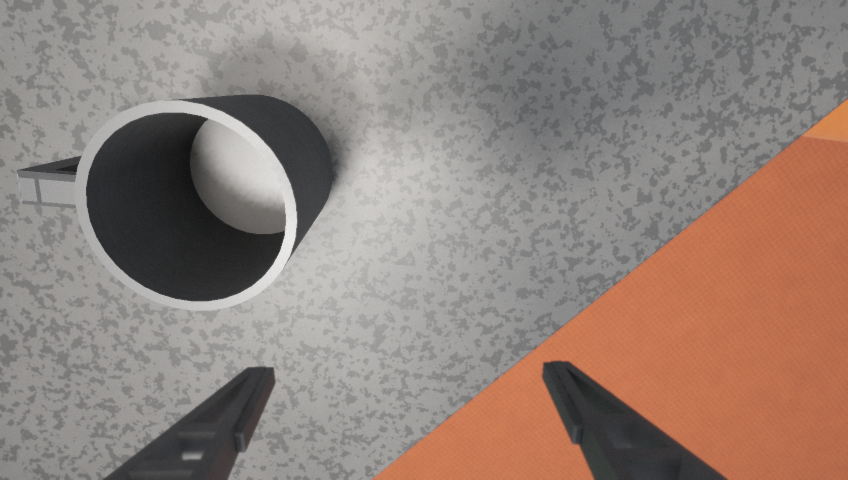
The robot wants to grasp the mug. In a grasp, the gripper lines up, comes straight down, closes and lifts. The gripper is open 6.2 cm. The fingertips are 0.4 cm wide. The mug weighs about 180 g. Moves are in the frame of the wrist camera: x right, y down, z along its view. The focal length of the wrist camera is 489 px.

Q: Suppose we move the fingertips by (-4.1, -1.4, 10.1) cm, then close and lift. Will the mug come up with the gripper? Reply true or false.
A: false
